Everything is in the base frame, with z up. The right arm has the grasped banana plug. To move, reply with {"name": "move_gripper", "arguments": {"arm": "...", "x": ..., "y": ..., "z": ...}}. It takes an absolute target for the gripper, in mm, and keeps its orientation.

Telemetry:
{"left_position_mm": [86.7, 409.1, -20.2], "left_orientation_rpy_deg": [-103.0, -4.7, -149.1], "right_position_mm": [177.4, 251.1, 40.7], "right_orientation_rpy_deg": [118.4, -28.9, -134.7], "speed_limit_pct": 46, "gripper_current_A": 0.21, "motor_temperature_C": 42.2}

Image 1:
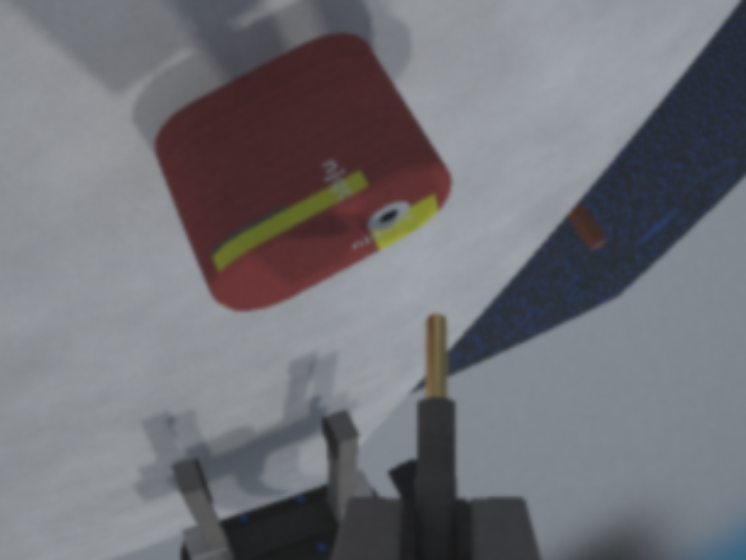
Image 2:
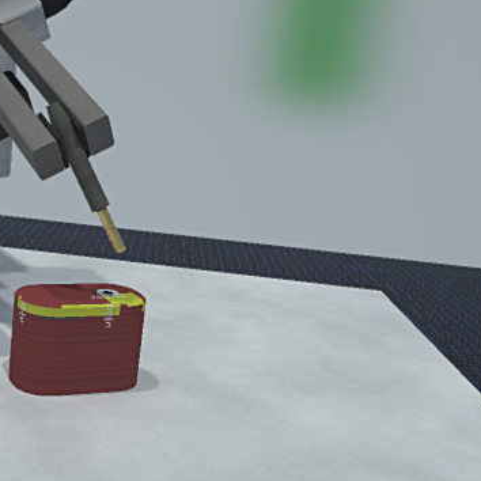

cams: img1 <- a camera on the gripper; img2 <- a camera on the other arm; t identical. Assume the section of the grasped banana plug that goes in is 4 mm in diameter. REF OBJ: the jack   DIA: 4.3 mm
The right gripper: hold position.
{"name": "move_gripper", "arguments": {"arm": "right", "x": 177.4, "y": 251.1, "z": 40.7}}
